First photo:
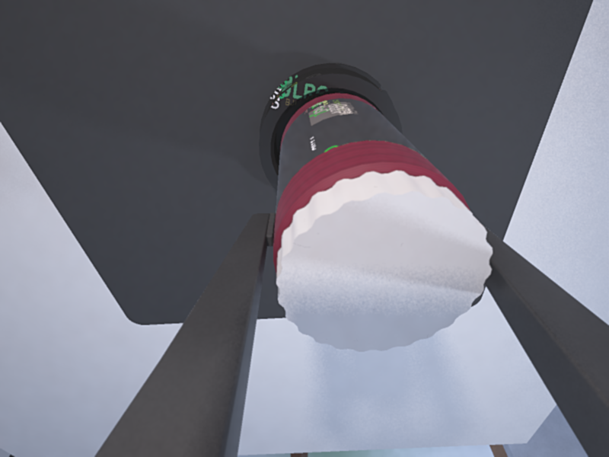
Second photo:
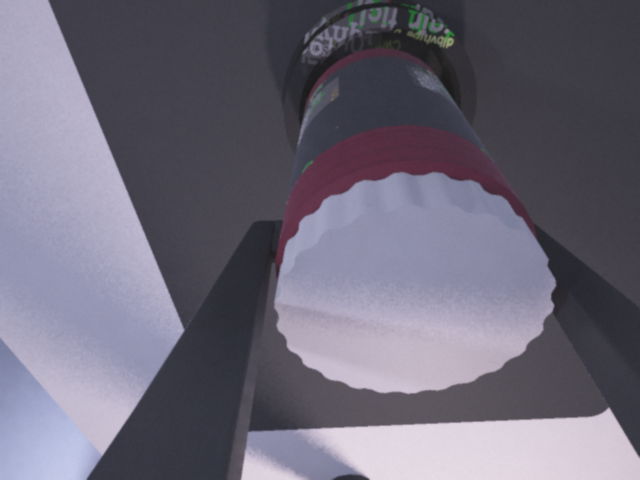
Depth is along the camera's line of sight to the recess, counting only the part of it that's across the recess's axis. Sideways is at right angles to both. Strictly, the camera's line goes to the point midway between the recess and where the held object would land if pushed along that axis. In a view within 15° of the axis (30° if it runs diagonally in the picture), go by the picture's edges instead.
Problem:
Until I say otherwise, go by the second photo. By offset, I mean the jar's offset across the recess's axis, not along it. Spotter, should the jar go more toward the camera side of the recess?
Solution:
Yes
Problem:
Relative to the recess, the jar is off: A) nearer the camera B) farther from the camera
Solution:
B
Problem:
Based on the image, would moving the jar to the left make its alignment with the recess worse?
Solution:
Yes
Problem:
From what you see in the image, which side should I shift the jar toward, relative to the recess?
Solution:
The right
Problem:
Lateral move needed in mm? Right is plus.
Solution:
3 mm
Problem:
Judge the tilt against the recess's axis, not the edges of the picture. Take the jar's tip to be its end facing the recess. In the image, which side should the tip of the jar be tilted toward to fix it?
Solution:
Left
